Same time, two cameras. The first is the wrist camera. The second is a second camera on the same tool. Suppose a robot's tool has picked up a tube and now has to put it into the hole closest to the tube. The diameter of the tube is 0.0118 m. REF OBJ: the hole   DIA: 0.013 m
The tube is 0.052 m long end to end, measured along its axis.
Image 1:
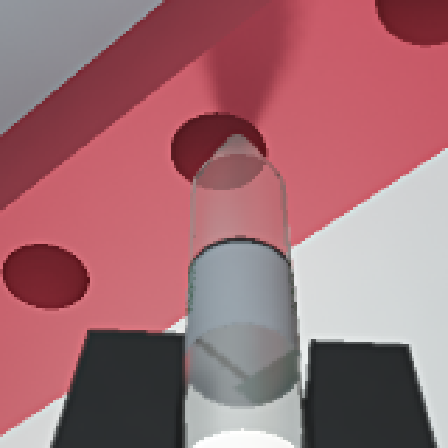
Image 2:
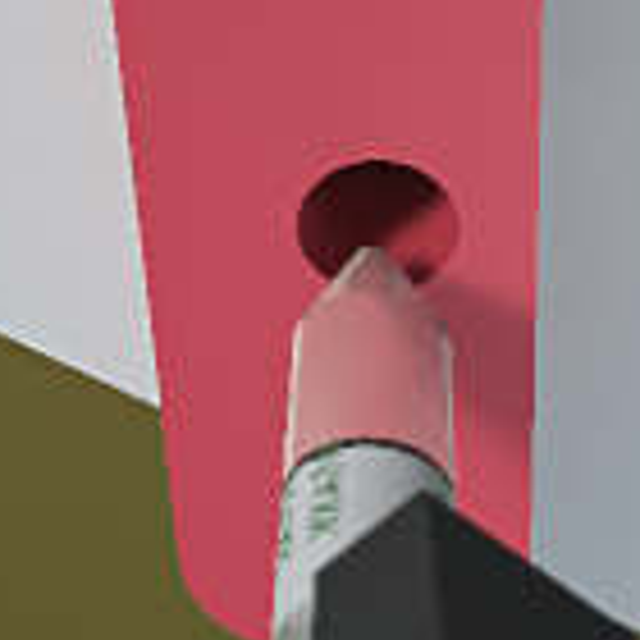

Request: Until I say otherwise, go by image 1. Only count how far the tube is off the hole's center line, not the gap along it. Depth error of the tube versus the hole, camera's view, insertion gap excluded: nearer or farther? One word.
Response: nearer

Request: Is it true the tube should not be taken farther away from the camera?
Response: No

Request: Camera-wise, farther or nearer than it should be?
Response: Nearer

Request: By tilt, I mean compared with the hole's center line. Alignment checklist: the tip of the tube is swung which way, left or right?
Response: left

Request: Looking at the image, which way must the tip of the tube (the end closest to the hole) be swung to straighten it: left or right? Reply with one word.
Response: right

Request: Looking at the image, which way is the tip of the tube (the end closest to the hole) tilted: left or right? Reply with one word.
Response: left

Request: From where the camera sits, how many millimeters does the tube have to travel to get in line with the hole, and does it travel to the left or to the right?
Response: 2.4 mm, to the left

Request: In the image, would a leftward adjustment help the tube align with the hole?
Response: Yes

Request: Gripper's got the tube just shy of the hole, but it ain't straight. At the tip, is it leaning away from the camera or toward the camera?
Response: Away
